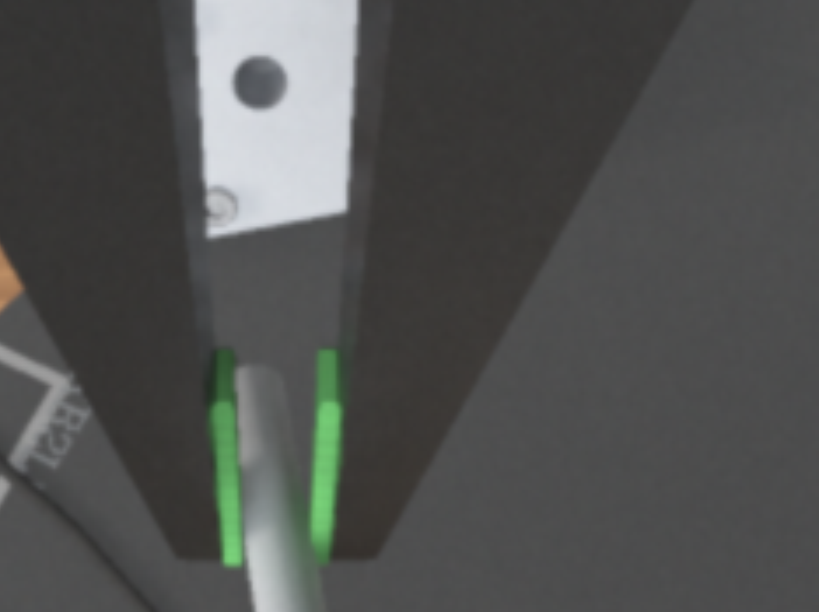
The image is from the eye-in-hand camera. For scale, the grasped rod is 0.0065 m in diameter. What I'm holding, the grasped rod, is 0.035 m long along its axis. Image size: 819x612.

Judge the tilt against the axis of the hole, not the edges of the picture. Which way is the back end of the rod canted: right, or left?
It's canted right.
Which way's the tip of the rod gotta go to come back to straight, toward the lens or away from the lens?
Away
